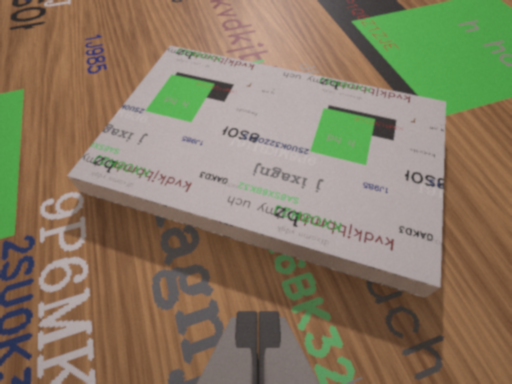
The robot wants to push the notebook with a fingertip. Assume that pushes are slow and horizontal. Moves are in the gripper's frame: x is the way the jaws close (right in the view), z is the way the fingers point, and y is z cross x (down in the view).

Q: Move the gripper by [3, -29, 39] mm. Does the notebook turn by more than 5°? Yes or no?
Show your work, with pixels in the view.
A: The push goes from [258, 331] to [266, 193].
In the view, it goes mostly up.
The center of mass is at [270, 145].
The push's line passes through the center of mass.
Pushing up, through the center of mass, slides it with almost no turn.
Answer: No
